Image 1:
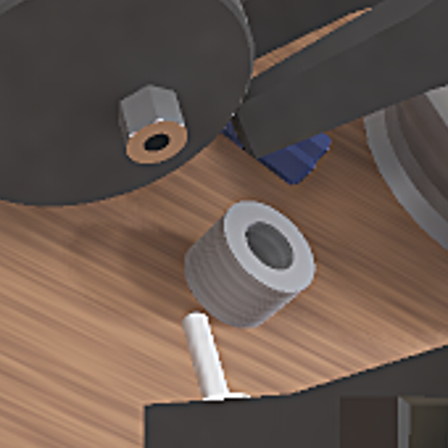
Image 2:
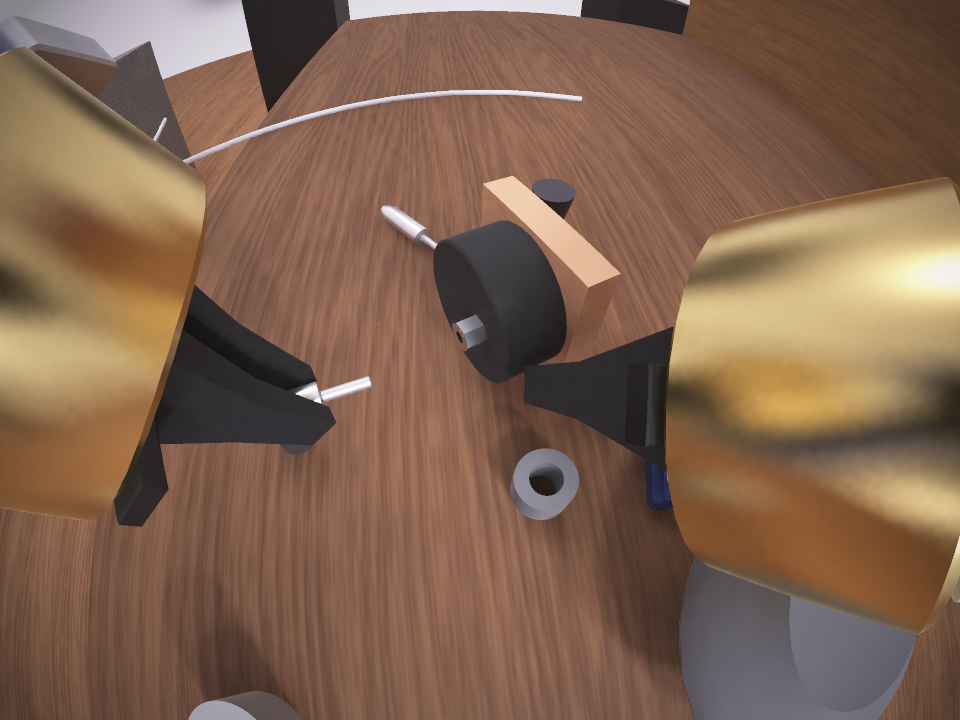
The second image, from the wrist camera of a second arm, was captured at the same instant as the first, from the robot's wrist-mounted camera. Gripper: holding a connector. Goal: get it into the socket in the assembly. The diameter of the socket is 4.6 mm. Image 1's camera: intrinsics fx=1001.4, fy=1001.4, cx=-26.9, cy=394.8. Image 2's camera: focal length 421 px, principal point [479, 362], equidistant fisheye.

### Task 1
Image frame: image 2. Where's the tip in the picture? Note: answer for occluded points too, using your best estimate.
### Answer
[371, 381]
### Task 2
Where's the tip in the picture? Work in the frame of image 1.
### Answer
[193, 318]
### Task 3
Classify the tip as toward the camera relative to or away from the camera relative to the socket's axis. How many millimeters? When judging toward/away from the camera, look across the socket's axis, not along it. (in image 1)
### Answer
away, 1.9 mm
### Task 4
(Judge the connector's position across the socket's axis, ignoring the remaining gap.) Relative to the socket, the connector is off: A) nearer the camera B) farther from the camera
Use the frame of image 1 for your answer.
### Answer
B
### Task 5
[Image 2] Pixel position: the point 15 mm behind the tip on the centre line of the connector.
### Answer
[329, 394]
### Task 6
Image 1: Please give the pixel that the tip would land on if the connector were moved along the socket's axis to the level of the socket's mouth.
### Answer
[146, 153]
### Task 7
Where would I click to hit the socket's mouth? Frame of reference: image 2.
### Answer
[459, 337]
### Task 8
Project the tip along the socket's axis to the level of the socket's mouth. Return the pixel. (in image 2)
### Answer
[459, 341]
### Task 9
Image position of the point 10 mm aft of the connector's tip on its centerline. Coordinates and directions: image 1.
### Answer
[207, 369]
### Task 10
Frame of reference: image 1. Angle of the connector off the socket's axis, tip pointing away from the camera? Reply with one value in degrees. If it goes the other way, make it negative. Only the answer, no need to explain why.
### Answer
7
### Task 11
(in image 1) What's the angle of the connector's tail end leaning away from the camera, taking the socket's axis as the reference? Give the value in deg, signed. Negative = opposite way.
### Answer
-7
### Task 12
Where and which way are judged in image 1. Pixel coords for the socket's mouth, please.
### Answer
[156, 142]
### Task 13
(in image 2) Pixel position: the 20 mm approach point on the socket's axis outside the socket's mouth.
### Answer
[407, 360]
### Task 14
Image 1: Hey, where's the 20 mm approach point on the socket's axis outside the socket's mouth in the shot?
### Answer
[184, 237]
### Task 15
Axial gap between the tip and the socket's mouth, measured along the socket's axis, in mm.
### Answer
33.7 mm
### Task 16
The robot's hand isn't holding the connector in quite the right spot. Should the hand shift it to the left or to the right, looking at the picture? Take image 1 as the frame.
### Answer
It should shift it to the right.
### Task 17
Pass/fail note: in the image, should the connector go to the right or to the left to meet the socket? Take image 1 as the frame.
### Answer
To the right
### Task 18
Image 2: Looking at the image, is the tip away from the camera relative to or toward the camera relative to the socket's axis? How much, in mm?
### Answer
away, 2.5 mm
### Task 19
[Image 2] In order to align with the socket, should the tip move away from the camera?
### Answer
no
